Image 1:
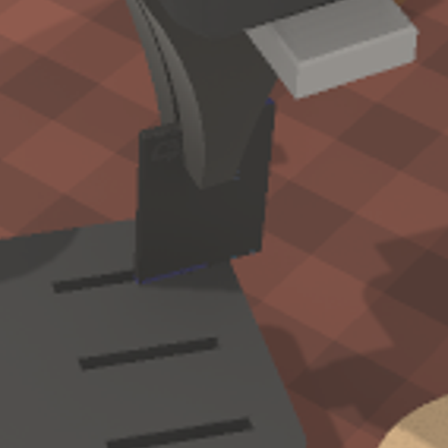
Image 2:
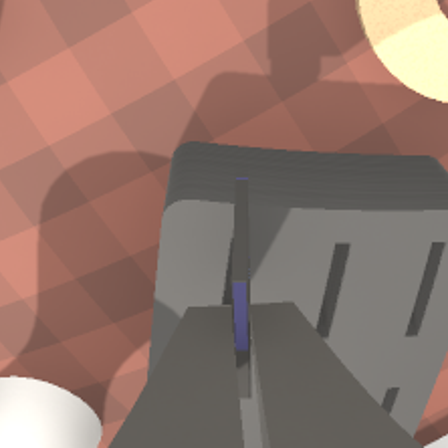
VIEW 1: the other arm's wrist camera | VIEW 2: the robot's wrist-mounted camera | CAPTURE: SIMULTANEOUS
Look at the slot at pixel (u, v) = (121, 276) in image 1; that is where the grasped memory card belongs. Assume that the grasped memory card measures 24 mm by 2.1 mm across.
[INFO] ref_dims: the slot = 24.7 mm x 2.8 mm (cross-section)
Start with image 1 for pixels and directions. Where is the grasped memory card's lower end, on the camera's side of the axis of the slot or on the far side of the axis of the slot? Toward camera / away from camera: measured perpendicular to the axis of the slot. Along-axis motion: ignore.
far side
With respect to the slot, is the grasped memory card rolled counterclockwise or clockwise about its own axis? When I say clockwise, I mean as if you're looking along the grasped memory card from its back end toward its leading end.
counterclockwise
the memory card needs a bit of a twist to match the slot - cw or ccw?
cw
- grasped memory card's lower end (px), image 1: (197, 265)
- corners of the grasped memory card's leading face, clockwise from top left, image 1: (133, 278), (255, 245), (261, 252), (138, 285)
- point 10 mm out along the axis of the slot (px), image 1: (124, 234)
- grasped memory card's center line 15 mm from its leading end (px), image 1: (202, 198)
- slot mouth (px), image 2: (232, 290)
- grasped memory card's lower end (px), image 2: (243, 232)
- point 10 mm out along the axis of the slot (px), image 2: (233, 321)
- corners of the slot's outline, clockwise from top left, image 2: (232, 238), (247, 239), (231, 335), (217, 334)
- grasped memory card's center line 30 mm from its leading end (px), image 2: (241, 336)
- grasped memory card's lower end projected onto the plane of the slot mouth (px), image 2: (243, 232)
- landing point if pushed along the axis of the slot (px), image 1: (197, 266)
